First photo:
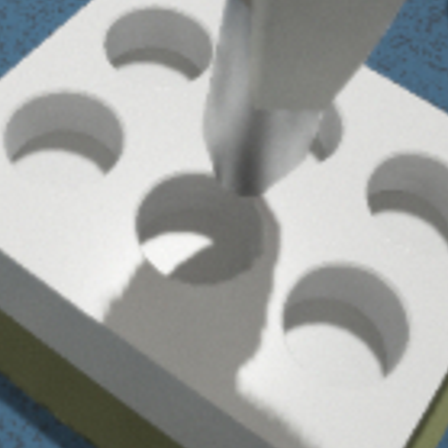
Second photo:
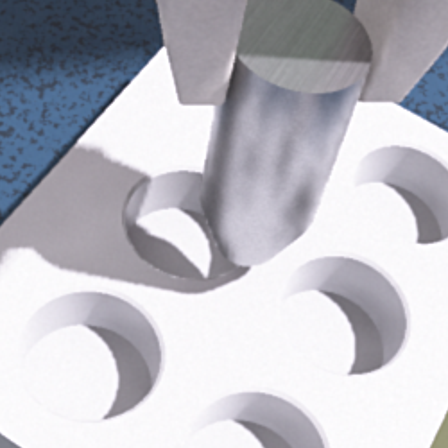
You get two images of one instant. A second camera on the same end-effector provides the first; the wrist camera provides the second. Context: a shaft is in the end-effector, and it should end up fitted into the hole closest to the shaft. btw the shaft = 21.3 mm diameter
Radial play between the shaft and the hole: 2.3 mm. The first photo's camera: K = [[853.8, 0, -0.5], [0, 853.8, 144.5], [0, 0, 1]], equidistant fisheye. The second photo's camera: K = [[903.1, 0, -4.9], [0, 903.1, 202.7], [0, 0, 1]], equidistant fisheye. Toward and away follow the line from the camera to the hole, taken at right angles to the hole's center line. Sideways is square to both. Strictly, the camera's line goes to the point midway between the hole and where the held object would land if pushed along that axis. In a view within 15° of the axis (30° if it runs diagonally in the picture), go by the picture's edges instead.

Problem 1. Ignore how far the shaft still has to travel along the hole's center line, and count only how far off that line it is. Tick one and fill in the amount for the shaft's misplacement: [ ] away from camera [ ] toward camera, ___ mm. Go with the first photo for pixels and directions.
Away from camera, 10.8 mm
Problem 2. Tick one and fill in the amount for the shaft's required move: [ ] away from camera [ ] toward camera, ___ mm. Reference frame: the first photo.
Toward camera, 10.8 mm
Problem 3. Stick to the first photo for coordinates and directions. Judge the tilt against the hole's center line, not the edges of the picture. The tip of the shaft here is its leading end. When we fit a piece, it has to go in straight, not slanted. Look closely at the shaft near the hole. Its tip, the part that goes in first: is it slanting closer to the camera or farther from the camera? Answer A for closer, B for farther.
B
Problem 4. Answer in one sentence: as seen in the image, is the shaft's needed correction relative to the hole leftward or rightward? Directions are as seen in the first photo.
Its needed correction is leftward.
